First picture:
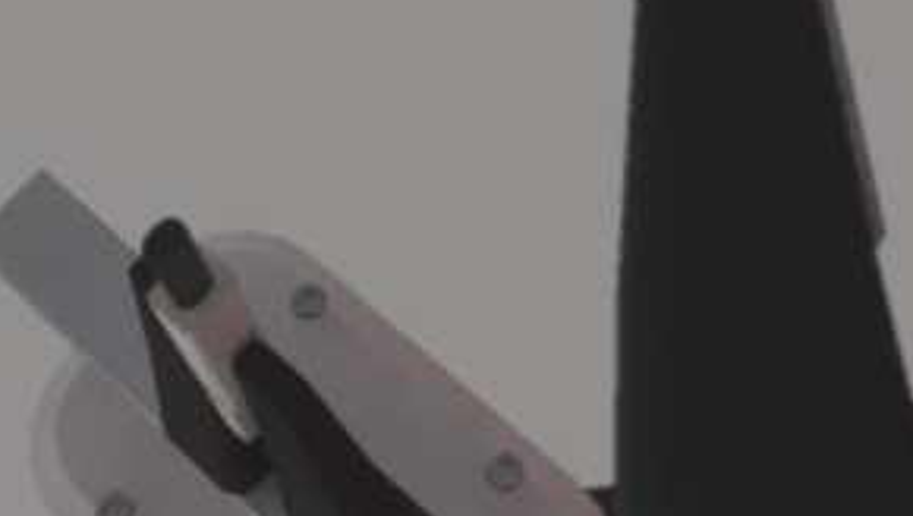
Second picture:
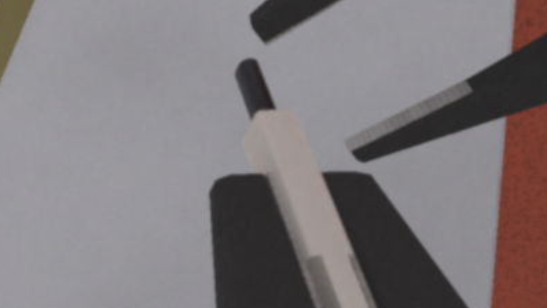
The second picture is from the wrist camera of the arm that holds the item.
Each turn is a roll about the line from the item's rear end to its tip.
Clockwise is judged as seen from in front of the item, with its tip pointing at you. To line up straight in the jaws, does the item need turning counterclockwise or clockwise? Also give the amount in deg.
0 degrees

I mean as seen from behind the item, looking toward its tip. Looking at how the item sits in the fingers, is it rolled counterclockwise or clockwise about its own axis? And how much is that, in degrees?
0 degrees

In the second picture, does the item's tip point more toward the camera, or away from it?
Away

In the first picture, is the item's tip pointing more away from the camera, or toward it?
Toward
